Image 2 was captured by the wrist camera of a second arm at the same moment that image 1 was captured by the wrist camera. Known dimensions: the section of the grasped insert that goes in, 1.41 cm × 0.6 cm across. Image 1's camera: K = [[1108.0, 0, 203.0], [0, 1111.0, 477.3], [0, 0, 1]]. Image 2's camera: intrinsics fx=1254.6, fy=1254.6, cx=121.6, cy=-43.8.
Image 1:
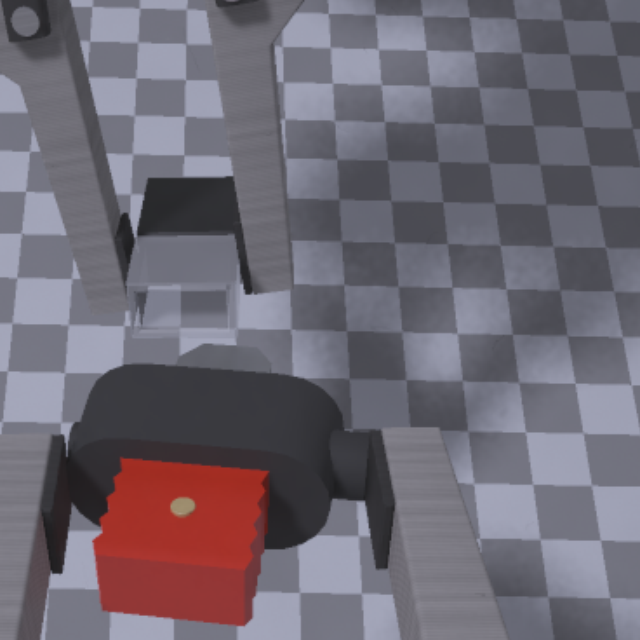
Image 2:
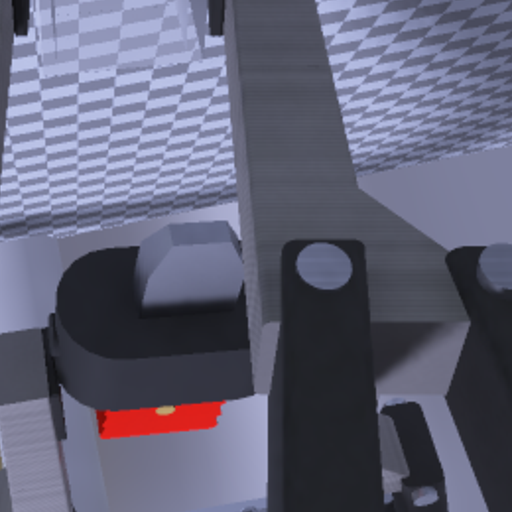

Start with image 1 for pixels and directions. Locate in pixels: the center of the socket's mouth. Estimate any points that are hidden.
(182, 311)

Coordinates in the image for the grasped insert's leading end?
(230, 354)

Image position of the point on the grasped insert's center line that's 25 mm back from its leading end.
(204, 457)

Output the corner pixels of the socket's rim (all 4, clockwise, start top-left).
(137, 293), (225, 292), (227, 329), (140, 330)

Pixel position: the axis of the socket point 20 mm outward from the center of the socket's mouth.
(174, 375)

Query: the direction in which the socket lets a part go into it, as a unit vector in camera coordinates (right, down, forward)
[0.05, -0.65, 0.76]

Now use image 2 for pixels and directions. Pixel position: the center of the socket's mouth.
(117, 35)

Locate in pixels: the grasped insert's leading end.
(200, 232)

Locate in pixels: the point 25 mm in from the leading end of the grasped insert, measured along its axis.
(173, 326)

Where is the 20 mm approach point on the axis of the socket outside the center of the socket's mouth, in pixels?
(117, 133)

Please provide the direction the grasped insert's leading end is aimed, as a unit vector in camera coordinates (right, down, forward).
[0.12, -0.72, -0.69]

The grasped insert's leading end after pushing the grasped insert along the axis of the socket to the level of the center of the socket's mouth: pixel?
(212, 94)

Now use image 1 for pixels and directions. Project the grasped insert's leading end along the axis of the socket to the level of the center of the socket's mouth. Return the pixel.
(236, 257)

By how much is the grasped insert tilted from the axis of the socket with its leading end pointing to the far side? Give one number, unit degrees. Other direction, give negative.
-1

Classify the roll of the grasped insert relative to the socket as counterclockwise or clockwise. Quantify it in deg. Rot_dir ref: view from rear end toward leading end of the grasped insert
1 deg clockwise

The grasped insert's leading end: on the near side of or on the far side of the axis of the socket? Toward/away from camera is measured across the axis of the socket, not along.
Near side

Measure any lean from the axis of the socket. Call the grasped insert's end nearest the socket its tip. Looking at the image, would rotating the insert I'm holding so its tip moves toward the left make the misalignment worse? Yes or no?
No

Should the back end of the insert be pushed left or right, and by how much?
Right, 6°
